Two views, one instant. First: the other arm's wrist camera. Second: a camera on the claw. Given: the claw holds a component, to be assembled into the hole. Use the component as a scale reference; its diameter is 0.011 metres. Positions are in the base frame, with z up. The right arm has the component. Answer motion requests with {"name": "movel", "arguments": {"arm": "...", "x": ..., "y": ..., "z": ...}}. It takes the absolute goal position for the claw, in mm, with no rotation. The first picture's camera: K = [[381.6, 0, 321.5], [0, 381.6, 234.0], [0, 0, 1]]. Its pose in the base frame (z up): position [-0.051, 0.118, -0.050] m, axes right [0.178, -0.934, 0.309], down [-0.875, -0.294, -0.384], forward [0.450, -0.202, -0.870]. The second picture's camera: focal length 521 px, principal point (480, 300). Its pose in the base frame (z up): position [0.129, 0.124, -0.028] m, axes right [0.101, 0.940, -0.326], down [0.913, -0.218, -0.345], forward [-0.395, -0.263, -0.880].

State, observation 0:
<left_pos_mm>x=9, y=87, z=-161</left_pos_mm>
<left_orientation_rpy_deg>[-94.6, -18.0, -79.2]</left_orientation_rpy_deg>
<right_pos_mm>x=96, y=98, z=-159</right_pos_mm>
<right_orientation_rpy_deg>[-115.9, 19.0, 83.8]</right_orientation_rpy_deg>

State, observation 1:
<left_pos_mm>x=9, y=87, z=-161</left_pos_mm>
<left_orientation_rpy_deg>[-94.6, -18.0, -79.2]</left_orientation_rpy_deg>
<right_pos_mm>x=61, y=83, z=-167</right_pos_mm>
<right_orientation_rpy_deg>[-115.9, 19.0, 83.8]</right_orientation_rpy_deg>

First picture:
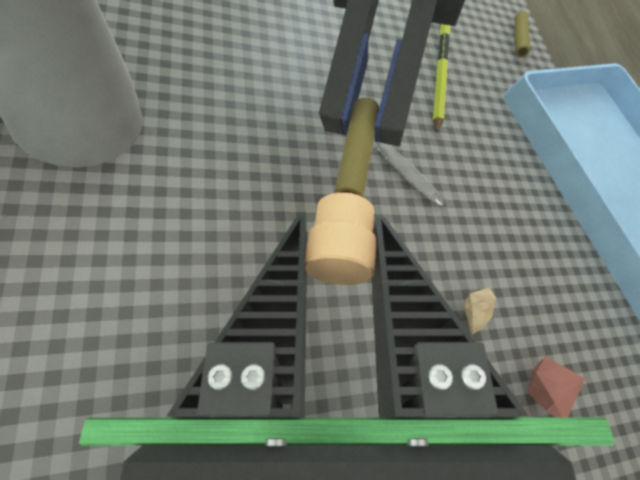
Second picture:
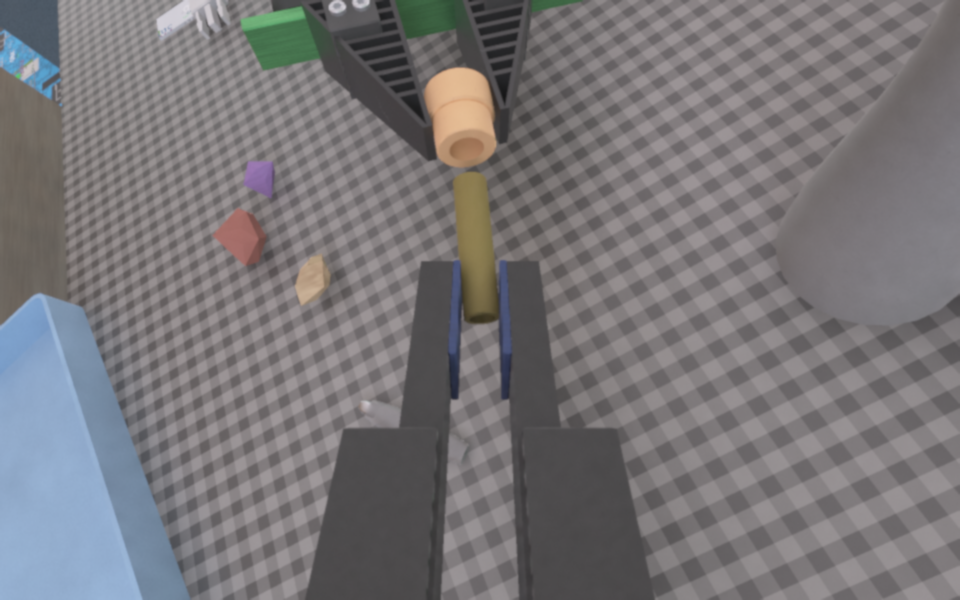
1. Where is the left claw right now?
x=9, y=87, z=-161

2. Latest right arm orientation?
[-115.9, 19.0, 83.8]

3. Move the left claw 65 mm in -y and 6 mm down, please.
{"name": "movel", "arguments": {"arm": "left", "x": 9, "y": 22, "z": -167}}
